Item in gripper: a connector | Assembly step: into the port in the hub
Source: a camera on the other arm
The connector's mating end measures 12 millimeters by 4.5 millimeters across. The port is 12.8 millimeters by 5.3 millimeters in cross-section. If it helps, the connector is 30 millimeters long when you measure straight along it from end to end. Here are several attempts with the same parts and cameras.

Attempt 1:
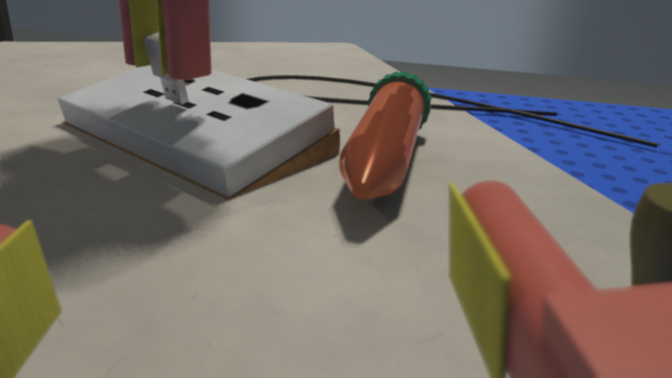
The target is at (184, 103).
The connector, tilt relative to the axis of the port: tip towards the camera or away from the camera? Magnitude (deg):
Away, 1°

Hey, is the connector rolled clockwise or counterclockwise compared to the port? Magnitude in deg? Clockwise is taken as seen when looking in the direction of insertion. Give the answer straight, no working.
0°

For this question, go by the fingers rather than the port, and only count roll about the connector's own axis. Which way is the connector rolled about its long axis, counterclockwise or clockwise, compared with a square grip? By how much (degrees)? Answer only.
0°

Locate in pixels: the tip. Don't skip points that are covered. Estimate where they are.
(177, 100)

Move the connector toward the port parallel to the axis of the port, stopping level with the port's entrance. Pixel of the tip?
(178, 106)

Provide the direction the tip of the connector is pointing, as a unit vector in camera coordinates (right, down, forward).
[0.06, 0.82, 0.57]

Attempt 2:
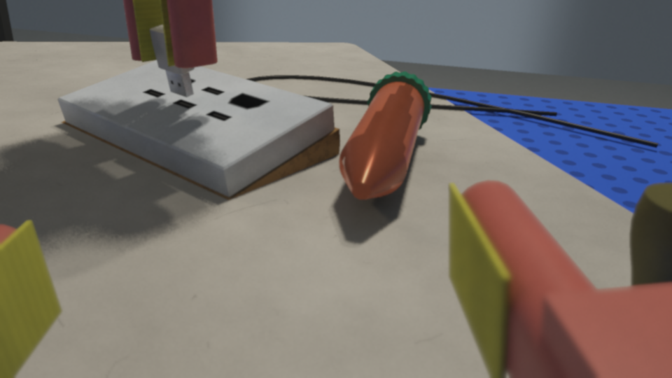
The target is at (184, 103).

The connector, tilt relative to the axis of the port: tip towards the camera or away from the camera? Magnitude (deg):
0°

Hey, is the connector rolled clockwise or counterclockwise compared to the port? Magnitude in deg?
0°

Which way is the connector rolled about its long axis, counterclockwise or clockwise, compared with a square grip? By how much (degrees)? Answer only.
0°

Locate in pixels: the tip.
(182, 93)

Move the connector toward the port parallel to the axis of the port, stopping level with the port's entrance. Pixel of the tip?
(184, 103)

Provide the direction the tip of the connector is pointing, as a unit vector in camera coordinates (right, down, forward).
[0.06, 0.83, 0.56]

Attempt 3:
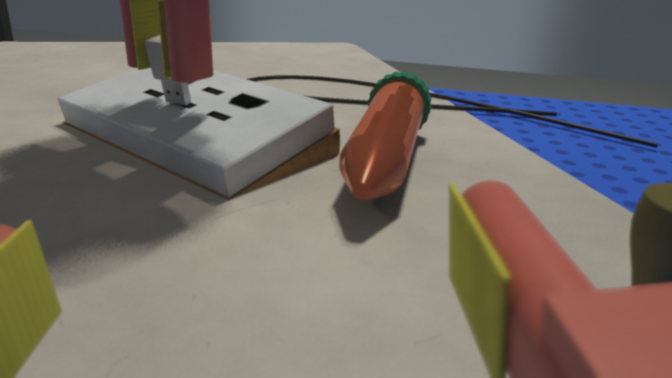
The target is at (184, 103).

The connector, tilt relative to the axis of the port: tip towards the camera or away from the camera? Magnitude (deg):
0°

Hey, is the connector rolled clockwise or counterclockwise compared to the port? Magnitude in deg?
Counterclockwise, 13°

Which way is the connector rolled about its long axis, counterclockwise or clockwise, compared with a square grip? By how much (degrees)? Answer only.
Counterclockwise, 13°

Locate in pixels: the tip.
(178, 102)

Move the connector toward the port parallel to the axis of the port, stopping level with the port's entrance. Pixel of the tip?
(179, 104)

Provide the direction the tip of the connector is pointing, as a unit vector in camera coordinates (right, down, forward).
[0.05, 0.83, 0.55]

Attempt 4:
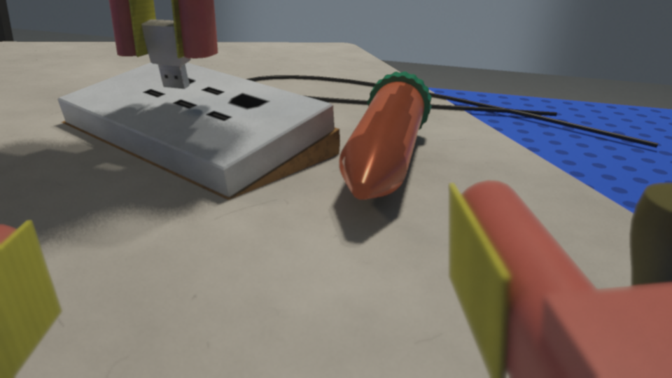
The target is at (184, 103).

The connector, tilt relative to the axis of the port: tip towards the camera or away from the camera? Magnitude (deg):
0°

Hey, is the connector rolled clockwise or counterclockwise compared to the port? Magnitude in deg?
Counterclockwise, 19°

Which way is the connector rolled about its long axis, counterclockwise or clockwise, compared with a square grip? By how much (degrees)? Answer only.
Clockwise, 9°

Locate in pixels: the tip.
(176, 86)

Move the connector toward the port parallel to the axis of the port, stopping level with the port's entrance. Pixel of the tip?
(179, 101)

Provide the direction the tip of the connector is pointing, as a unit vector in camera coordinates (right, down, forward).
[0.05, 0.83, 0.55]

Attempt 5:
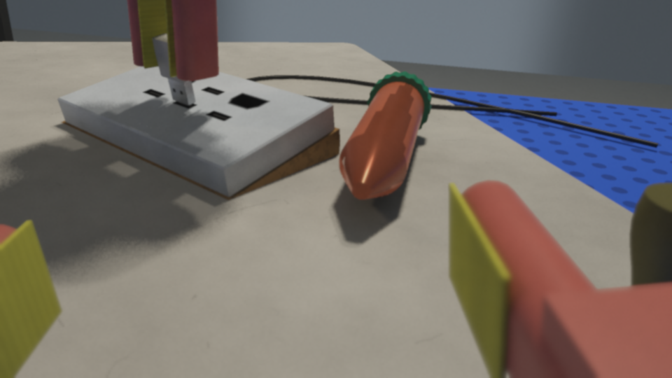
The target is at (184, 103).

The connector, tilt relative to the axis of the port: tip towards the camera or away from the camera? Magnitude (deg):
0°

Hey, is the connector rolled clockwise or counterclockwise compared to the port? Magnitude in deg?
0°

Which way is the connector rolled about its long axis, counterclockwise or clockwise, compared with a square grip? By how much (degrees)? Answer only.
0°

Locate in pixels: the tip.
(184, 101)

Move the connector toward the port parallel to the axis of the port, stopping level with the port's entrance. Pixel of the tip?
(184, 103)

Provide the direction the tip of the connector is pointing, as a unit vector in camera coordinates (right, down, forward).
[0.05, 0.83, 0.55]

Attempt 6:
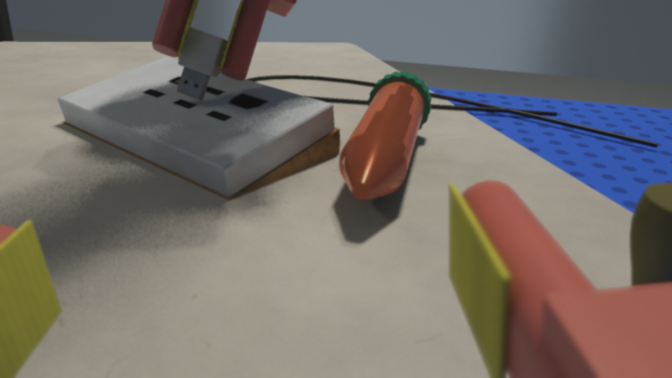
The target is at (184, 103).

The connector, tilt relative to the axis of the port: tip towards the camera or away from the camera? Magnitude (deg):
Towards, 18°

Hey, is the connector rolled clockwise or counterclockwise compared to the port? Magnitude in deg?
Counterclockwise, 23°

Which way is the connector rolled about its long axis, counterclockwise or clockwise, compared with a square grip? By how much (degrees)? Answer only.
Clockwise, 24°

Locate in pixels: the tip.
(189, 96)

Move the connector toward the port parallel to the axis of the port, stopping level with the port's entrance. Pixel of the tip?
(191, 103)

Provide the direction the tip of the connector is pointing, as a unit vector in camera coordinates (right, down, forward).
[-0.33, 0.93, 0.13]

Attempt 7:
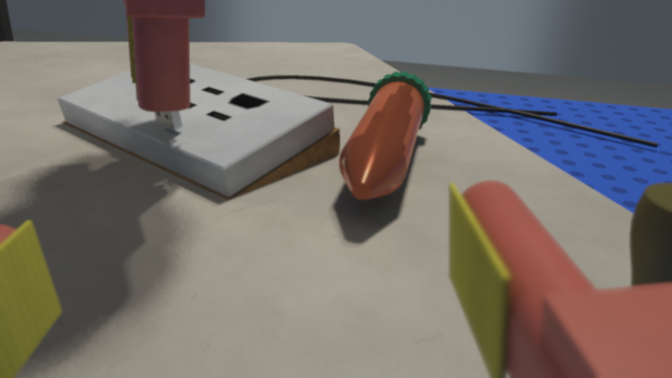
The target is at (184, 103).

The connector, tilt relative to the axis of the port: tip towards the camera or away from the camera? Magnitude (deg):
Towards, 1°

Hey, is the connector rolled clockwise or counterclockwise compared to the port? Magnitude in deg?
Counterclockwise, 1°

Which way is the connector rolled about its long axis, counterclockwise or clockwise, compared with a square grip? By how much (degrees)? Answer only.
Counterclockwise, 31°

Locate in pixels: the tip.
(170, 125)

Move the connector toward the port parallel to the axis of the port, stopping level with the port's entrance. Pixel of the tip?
(171, 130)

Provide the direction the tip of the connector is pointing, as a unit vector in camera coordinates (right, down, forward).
[0.06, 0.84, 0.54]

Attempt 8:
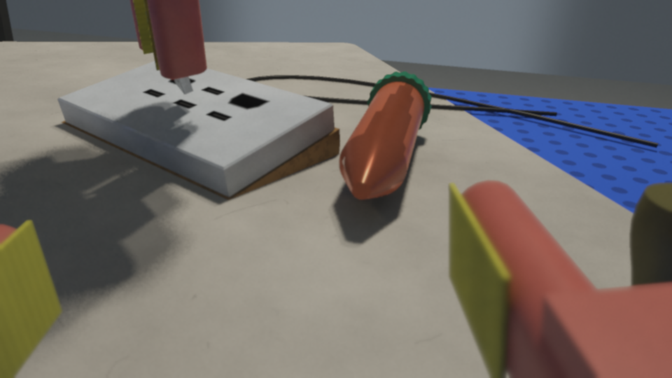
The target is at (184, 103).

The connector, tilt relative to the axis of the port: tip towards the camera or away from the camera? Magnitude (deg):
Away, 7°

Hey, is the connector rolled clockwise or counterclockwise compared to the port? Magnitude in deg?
Clockwise, 21°

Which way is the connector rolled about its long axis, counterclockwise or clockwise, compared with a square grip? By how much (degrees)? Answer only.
0°

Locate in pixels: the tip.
(184, 87)

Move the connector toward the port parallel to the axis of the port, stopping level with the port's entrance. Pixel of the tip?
(188, 104)

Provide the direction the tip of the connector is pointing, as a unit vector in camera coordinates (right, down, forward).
[0.12, 0.73, 0.67]
